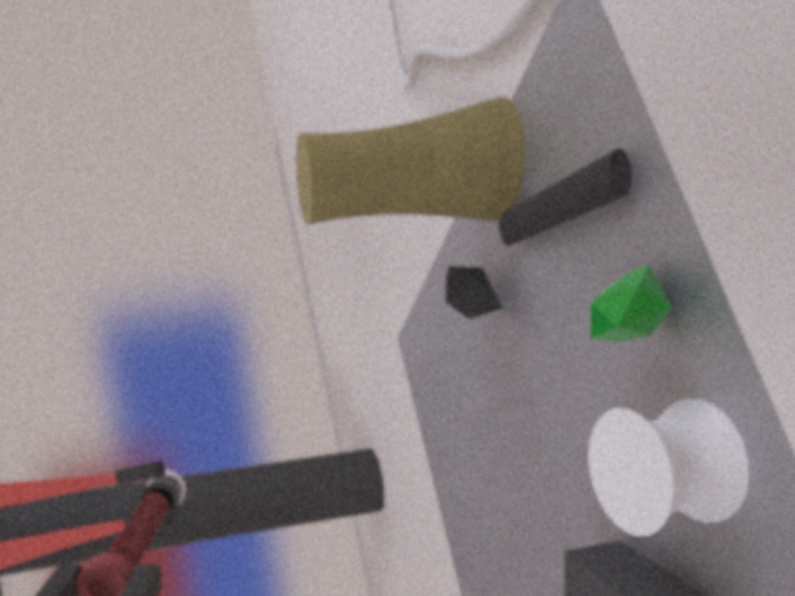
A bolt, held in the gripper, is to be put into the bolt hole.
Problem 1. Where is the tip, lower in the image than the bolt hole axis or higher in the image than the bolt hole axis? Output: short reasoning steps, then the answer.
Tip at (155, 505), bolt hole at (158, 501)
Gap along the axis ≈ 22.5 mm
Pushed straight in, it lands at (160, 497)
Its miss has a component of 3.9 px toward the top of the picture
Scale that way ≈ 2.5 px/mm
Offset = 3.9 / 2.5 = 1.6 mm
Answer: Higher
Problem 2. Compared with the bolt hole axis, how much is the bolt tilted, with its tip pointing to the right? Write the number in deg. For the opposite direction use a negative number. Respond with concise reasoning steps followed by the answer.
Tip at (155, 505)
50 mm back along its center line: (114, 572)
If it were straight, that would be at (140, 528)
The difference has a component of 27.8 px to the left
At about 3.6 px/mm, that's 27.8 / 3.6 = 7.7 mm
Its tail end leans asin(7.7 / 50) = 9° that way, so its tip points to the right
Answer: 9
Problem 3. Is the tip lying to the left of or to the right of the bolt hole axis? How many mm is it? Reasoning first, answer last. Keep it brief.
Tip at (155, 505), bolt hole at (158, 501)
Gap along the axis ≈ 22.5 mm
Pushed straight in, it lands at (160, 497)
Its miss has a component of 1.5 px to the right
Scale that way ≈ 2.56 px/mm
Offset = 1.5 / 2.56 = 0.6 mm
Answer: Right, 0.6 mm
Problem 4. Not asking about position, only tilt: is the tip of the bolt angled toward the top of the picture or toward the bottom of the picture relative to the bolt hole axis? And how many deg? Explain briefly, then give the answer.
Tip at (155, 505)
50 mm back along its center line: (114, 572)
If it were straight, that would be at (140, 528)
The difference has a component of 44.7 px toward the bottom of the picture
At about 3.48 px/mm, that's 44.7 / 3.48 = 12.8 mm
Its tail end leans asin(12.8 / 50) = 15° that way, so its tip points toward the top of the picture
Answer: Up, 15°
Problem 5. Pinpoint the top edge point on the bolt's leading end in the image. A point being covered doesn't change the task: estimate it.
(154, 493)
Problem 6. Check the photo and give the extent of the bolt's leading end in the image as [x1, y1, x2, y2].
[142, 493, 168, 517]
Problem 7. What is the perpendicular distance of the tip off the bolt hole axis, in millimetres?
1.7 mm
